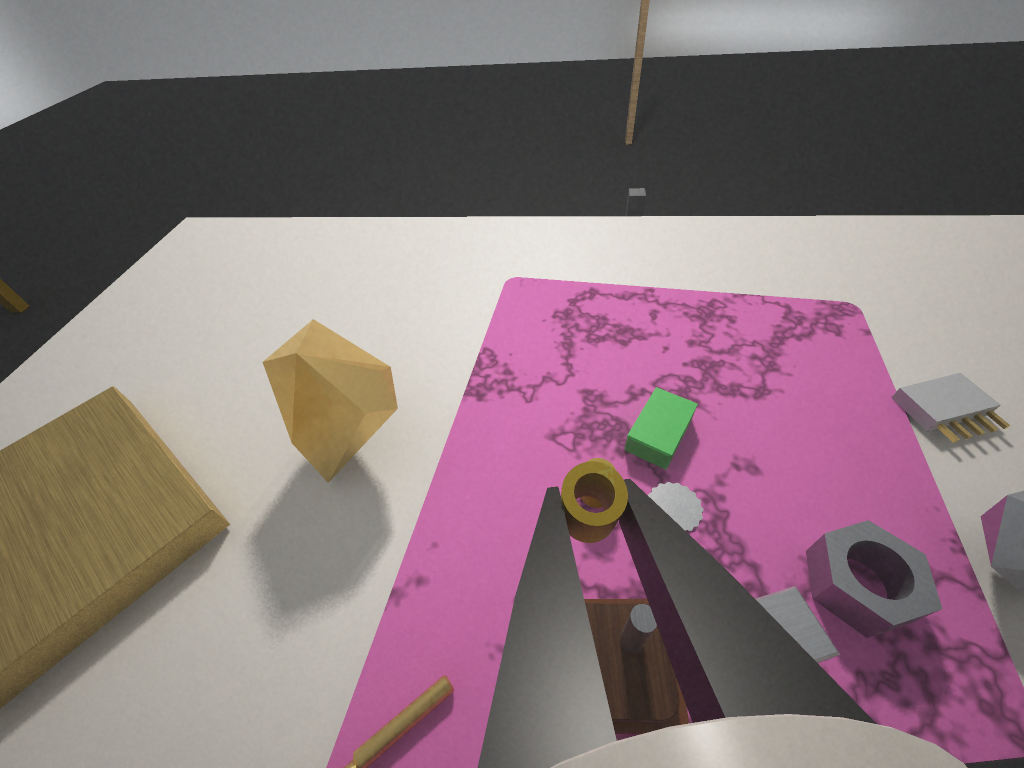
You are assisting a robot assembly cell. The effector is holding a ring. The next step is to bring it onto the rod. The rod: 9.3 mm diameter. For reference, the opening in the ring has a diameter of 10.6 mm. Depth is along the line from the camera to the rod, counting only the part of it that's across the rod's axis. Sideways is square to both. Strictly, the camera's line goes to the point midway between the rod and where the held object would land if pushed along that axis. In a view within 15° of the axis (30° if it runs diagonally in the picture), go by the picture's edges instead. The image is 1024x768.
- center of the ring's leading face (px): [587, 513]
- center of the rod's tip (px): [644, 617]
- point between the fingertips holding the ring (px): [588, 502]
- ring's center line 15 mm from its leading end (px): [592, 499]
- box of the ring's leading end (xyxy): [559, 486, 616, 542]
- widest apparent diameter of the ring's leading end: 59 px
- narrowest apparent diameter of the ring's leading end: 55 px
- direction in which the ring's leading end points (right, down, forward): [0.05, 0.51, 0.86]
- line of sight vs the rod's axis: 17.7 degrees
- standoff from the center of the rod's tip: 47 mm
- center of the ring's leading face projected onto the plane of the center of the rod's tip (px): [580, 568]
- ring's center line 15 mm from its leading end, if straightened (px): [590, 489]
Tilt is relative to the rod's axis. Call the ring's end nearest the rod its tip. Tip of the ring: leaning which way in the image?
Left
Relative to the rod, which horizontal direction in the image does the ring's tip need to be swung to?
Right
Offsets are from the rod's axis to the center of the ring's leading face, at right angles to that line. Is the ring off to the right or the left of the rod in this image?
The left
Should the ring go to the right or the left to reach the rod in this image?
The right
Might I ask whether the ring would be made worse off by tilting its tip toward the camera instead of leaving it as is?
No
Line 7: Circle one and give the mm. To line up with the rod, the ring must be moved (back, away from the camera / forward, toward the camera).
Forward, toward the camera, 7 mm
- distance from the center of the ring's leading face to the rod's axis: 27 mm
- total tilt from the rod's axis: 11.0 degrees
